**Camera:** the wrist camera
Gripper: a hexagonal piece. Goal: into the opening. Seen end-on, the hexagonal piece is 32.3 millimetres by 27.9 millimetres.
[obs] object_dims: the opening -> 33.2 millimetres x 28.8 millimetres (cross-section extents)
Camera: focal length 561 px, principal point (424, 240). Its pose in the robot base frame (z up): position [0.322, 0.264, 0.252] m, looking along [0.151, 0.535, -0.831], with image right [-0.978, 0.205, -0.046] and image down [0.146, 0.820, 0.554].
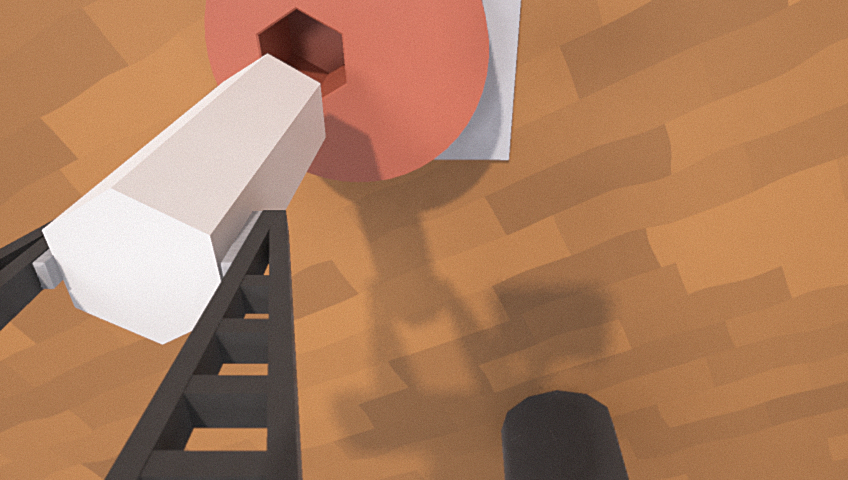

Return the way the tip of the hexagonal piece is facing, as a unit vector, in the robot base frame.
[-0.01, 0.03, -1.00]
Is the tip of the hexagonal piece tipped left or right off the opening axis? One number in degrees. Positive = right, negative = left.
+1
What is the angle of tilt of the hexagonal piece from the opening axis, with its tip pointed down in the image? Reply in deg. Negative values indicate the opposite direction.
+1
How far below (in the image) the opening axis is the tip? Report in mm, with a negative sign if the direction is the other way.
+3.5
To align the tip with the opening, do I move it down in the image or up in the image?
Up
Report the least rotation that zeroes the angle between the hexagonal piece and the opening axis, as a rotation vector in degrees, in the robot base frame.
[-1, -1, 0]
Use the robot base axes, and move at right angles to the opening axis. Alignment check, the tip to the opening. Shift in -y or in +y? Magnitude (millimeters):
-y, 3.5 mm
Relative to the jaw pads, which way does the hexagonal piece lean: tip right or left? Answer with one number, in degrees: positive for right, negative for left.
+4
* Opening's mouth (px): (302, 60)
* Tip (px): (275, 110)
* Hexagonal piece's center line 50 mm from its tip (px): (210, 188)
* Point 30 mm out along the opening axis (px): (280, 88)
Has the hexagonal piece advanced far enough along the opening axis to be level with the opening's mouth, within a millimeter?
No
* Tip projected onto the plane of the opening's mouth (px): (305, 70)
